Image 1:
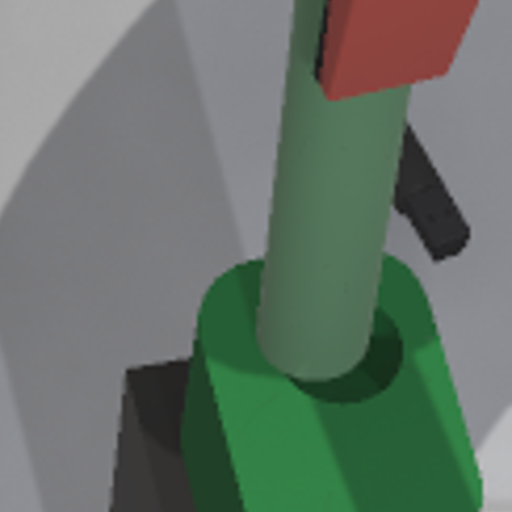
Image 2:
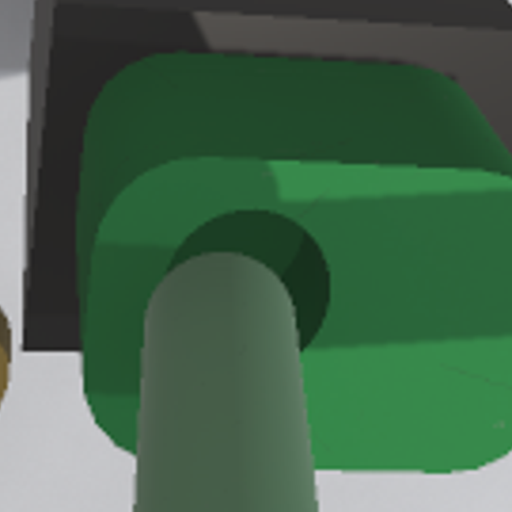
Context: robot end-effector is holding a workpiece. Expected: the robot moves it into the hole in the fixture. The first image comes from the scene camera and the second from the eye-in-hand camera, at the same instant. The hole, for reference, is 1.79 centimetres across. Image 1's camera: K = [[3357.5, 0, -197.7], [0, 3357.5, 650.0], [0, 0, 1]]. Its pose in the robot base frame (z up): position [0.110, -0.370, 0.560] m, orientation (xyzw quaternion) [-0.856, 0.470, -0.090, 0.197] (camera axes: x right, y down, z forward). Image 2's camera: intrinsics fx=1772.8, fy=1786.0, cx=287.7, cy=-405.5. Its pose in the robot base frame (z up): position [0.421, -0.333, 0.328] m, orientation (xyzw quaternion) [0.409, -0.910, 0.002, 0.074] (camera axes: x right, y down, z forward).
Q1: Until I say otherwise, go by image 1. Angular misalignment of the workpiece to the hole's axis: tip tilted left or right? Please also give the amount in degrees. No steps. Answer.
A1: right, 2.3 deg
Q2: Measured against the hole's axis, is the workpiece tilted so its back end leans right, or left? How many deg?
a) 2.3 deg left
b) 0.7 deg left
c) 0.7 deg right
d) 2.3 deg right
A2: a
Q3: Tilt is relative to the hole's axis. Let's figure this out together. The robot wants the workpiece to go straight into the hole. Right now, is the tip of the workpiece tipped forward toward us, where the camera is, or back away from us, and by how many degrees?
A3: Forward toward us, 4.3 degrees.
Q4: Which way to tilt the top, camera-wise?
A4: Toward the camera.
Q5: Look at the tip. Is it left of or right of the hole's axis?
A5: left
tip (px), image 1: [312, 333]
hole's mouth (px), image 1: [339, 348]
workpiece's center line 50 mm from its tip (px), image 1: [344, 109]
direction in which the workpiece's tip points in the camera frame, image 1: [0.05, 0.49, 0.87]
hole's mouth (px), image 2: [247, 292]
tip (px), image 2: [220, 326]
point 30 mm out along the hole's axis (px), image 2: [285, 443]
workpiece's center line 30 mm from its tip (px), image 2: [225, 485]
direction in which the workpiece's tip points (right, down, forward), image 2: [-0.05, -0.05, 1.00]
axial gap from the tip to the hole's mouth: 0.8 mm
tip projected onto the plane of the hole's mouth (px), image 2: [219, 322]
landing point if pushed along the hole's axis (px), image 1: [312, 336]
